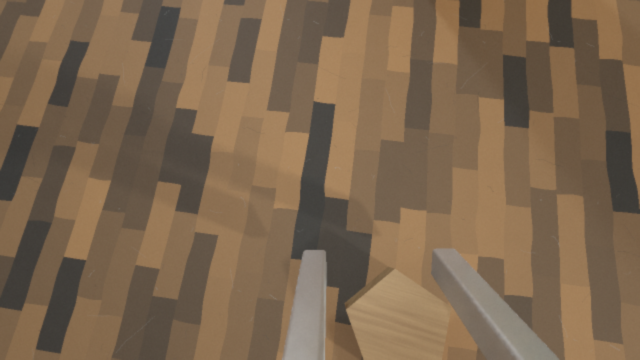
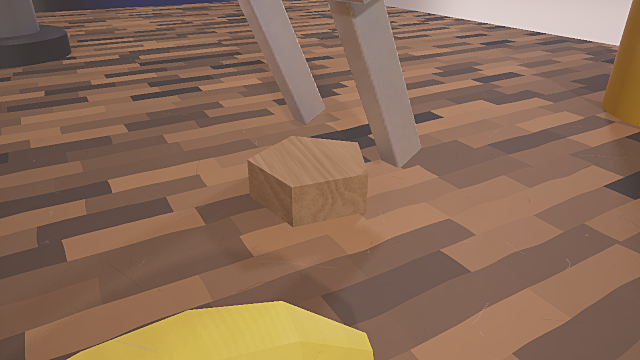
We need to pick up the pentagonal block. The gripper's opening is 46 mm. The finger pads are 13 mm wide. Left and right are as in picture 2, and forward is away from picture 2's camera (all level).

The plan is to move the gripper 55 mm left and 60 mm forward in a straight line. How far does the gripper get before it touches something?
About 10 mm
